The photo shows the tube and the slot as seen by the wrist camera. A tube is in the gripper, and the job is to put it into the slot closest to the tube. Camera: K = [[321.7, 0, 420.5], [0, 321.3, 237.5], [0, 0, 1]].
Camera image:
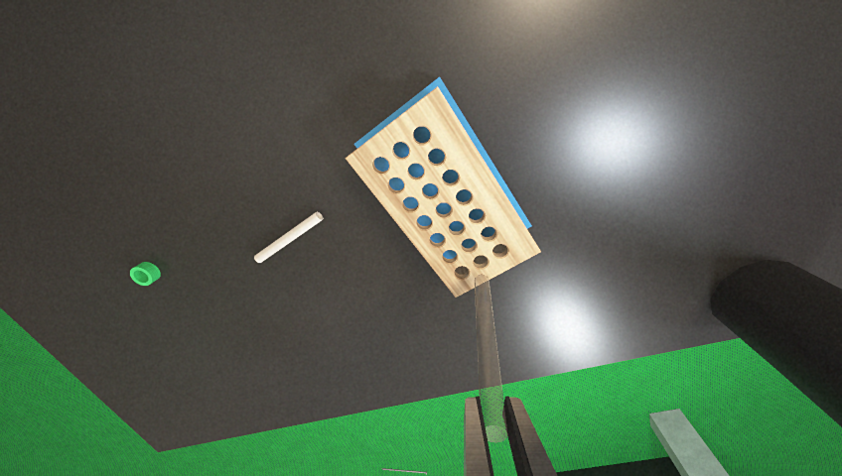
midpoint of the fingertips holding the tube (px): [490, 404]
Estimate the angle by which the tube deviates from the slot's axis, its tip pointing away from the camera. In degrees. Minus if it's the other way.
1
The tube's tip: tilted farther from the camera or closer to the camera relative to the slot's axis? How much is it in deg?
1 degree farther
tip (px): [481, 280]
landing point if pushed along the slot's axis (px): [478, 267]
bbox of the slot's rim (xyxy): [473, 255, 488, 268]
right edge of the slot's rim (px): [488, 260]
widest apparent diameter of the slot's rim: 15 px
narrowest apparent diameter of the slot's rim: 13 px
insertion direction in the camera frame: [0.05, -0.43, 0.90]
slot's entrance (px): [480, 262]
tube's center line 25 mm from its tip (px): [483, 305]
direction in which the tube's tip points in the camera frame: [0.12, -0.42, 0.90]
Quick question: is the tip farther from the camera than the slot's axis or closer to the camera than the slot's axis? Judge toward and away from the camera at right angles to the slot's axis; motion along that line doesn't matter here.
farther
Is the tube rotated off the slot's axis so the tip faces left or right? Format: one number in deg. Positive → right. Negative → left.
4
